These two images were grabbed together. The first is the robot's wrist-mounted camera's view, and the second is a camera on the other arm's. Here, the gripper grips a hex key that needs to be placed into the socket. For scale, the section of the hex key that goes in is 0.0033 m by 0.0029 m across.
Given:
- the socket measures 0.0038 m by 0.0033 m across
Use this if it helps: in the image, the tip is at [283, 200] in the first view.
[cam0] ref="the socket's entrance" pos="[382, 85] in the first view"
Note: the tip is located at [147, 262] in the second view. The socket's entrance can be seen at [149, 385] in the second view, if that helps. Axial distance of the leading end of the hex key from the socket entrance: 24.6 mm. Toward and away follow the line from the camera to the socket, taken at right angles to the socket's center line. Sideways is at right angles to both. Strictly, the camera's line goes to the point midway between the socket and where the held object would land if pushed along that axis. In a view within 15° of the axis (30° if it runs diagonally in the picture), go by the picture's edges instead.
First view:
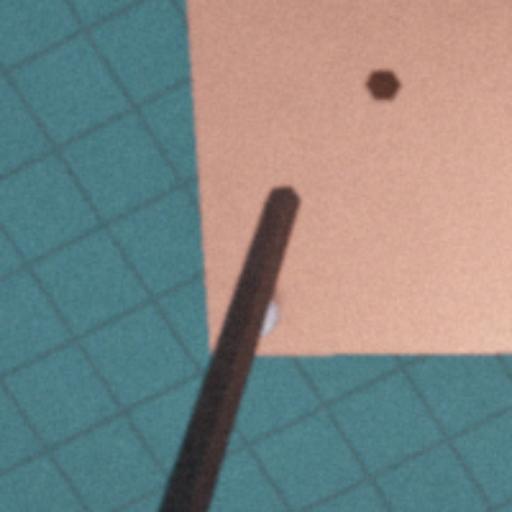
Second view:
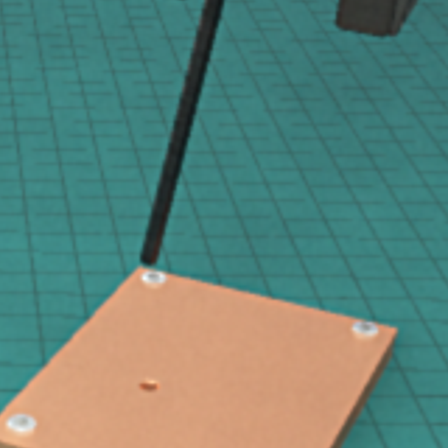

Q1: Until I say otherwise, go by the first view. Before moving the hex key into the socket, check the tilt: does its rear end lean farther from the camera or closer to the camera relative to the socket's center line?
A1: closer
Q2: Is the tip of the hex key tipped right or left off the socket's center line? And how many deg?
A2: 6 degrees left
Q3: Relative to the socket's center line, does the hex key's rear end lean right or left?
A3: right
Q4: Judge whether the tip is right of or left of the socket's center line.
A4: left
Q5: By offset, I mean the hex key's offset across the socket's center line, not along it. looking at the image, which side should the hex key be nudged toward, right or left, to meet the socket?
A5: right
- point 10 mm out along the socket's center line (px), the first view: [359, 130]
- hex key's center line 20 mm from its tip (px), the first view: [240, 334]
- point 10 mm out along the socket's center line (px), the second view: [154, 339]
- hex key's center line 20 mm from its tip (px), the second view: [173, 160]
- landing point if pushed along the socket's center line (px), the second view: [135, 379]
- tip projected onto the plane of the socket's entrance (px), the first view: [352, 78]
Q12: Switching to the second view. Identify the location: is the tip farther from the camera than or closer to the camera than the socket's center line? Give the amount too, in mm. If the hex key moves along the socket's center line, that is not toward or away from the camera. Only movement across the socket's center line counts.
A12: 1.8 mm farther
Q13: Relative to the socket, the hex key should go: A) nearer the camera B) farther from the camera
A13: A
